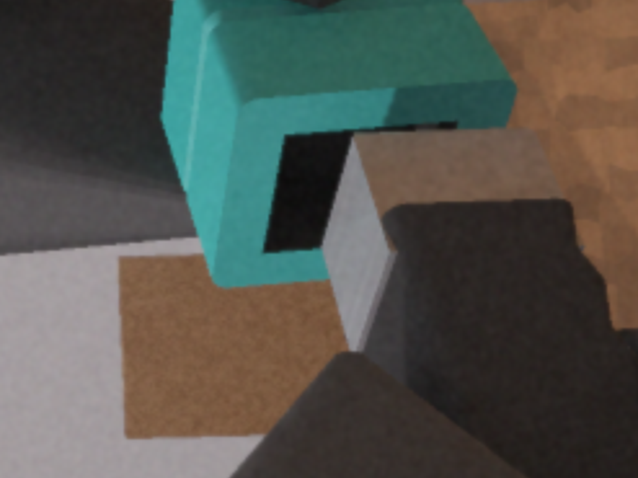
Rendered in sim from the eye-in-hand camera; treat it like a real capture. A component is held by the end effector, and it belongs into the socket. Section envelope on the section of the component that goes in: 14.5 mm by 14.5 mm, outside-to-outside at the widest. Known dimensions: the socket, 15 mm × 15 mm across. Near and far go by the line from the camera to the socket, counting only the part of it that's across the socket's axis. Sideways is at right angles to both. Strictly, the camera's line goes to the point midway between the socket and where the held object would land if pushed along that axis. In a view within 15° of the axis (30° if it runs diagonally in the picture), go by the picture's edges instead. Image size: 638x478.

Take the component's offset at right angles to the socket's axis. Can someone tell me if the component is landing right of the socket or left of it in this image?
It's landing right of it.
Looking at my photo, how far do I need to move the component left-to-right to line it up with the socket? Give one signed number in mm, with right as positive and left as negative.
-5.0 mm
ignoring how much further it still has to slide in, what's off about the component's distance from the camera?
it's too close
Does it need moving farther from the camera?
Yes.
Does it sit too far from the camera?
No.
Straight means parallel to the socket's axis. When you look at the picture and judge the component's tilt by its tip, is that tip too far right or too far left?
The tip is too far right.
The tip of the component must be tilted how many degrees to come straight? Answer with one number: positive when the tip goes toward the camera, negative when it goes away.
-3°
